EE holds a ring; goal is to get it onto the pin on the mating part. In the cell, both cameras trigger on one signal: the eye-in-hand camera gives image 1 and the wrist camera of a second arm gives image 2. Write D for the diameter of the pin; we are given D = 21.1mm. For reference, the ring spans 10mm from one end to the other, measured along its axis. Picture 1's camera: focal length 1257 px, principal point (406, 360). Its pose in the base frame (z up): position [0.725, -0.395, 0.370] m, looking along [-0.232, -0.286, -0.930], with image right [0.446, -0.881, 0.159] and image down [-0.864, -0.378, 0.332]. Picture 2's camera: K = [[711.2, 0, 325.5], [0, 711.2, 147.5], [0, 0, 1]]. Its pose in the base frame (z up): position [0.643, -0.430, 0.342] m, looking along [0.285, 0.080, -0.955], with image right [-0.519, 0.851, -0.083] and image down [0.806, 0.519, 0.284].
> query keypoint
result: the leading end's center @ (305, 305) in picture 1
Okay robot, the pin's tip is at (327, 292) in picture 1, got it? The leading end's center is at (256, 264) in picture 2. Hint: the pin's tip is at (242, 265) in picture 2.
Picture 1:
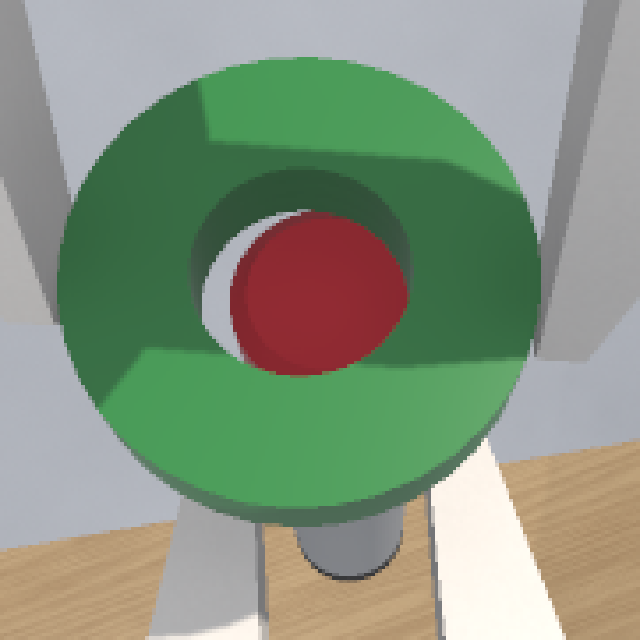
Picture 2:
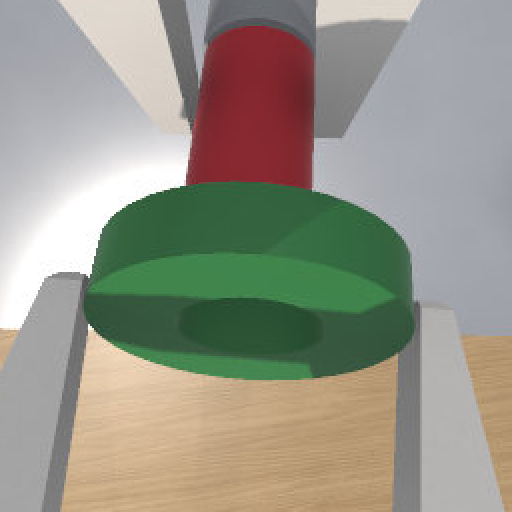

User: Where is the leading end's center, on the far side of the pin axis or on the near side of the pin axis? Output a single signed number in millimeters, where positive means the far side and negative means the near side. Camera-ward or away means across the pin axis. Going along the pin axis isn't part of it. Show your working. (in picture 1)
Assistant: Picture 1: leading end at (305, 305), pin at (327, 292)
Picture 2: leading end at (256, 264), pin at (242, 265)
Let g be the gap along the axis, d the offset away from picture 1's camera, and s the offset to the right in picture 1
s ≈ -2.4 mm
In picture 1 it looks -1.2 mm out along the axis: 0.36 g + 0.93 d + 0.02 s = -1.2
In picture 2 it looks -0.4 mm out along the axis: 0.9 g + 0.43 d + 0.07 s = -0.4
Solving: g = 0.4 mm, d = -1.4 mm
Final answer: -1.4

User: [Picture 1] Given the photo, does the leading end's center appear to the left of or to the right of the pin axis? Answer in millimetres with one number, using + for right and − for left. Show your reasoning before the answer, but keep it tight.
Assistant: Leading end at (305, 305), pin at (327, 292)
Gap along the axis ≈ 0.5 mm
Pushed straight on, it lands at (305, 307)
Its miss has a component of 23.1 px left
Scale that way ≈ 9.47 px/mm
Offset = 23.1 / 9.47 = 2.4 mm
Final answer: -2.4

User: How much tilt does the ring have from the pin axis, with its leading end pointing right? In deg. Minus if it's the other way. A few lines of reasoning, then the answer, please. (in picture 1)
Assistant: Leading end at (305, 305)
10 mm back along its center line: (301, 270)
If it were straight, that would be at (300, 270)
The difference has a component of 1.3 px right
At about 10.26 px/mm, that's 1.3 / 10.26 = 0.1 mm
Its rear end leans asin(0.1 / 10) = 1° that way, so its leading end points left
Final answer: -1
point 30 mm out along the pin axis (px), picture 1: (314, 163)
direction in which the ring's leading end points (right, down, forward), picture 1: [-0.04, 0.31, 0.95]
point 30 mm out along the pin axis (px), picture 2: (223, 474)
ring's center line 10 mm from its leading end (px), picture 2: (251, 326)
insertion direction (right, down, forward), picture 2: [0.01, -0.81, 0.58]
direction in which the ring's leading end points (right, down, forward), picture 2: [0.03, -0.81, 0.58]
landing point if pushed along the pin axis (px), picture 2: (257, 261)
